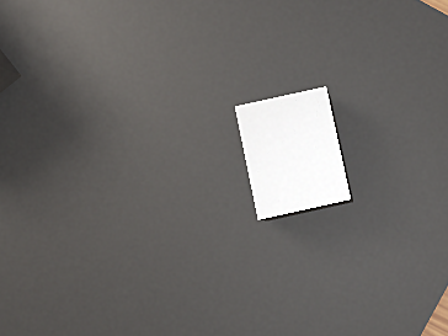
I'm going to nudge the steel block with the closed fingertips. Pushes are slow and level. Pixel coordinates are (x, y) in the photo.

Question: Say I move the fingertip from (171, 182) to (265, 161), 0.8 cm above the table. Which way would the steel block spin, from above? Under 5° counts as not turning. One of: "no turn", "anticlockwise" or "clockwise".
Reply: no turn
